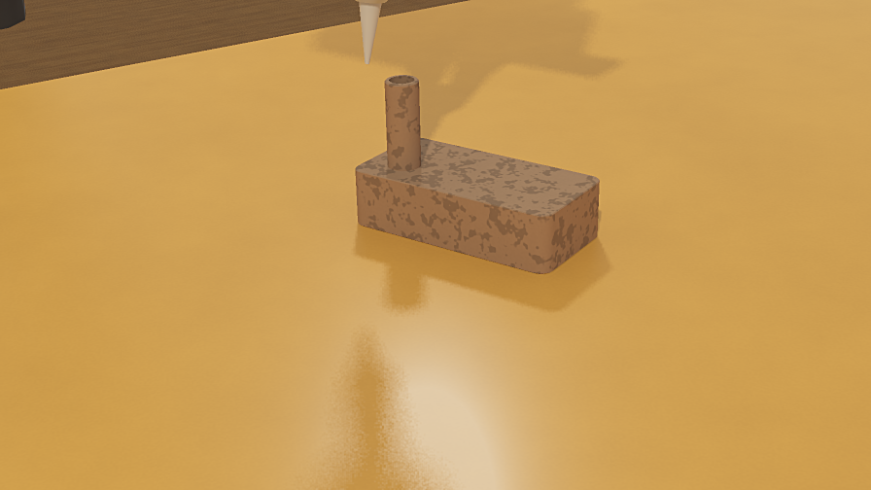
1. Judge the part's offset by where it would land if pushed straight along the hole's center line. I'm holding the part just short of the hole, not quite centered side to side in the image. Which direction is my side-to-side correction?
Rightward.

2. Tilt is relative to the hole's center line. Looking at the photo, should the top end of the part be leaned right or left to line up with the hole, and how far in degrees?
Left, 5°

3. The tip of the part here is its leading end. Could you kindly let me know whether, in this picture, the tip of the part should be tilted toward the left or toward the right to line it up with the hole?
The tip should be tilted toward the right.

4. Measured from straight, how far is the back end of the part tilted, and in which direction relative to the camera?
6°, away from the camera

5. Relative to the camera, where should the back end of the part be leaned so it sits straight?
Toward the camera

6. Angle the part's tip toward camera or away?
away

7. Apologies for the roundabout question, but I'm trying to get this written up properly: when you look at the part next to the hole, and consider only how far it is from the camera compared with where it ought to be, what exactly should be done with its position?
Move it farther from the camera

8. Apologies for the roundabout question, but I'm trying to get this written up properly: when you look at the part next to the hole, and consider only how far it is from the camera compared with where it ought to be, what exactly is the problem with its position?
It's too close to the camera
